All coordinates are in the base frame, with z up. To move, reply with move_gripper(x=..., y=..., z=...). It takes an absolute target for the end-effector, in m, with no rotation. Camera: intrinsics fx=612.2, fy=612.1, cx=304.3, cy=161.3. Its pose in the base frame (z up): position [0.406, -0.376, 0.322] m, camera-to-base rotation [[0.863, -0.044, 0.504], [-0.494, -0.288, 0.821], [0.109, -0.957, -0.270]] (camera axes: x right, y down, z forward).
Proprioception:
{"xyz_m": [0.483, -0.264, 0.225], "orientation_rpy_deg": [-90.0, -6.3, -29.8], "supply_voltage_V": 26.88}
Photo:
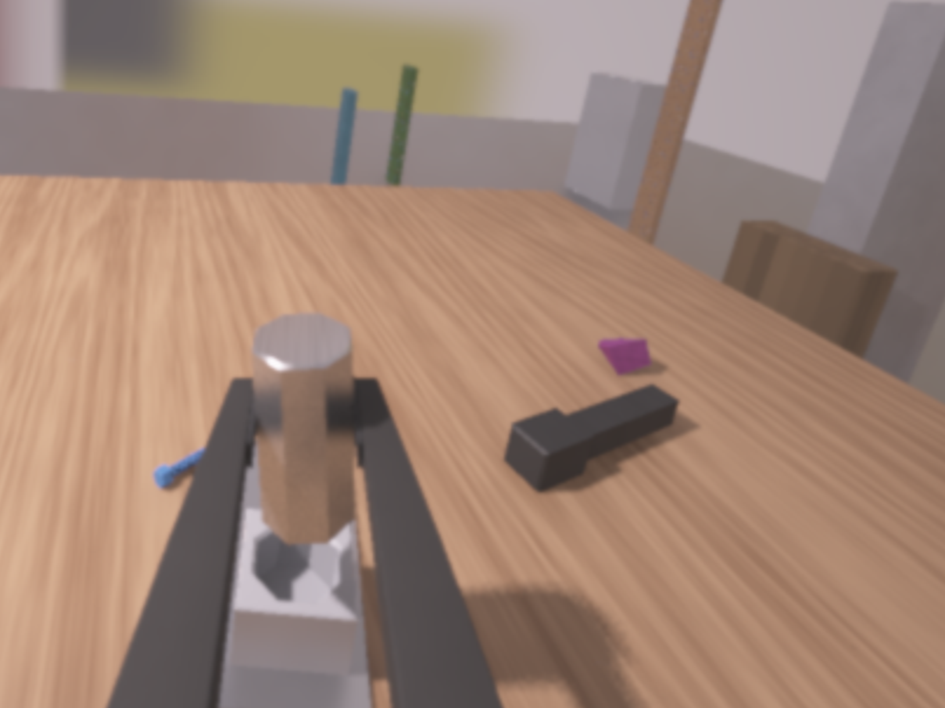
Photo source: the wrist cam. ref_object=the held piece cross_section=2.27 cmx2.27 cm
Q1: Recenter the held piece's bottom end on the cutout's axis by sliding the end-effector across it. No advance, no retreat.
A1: move_gripper(x=0.486, y=-0.258, z=0.225)

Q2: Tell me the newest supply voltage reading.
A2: 26.88 V
